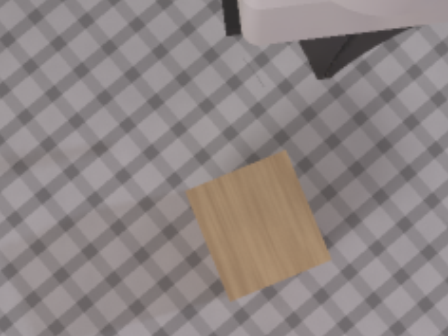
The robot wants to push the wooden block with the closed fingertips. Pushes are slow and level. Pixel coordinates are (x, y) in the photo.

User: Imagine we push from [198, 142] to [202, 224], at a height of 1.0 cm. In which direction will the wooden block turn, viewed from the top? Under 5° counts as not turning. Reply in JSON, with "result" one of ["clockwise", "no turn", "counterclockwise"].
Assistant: {"result": "counterclockwise"}
